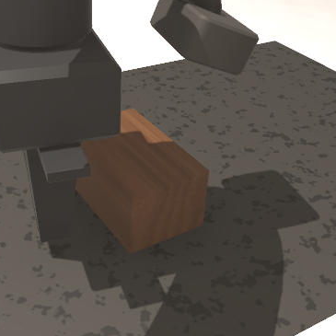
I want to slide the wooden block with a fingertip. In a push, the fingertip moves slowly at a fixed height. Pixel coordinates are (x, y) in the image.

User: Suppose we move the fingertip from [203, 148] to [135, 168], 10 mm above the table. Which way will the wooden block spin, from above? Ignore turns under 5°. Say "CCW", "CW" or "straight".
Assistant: CCW
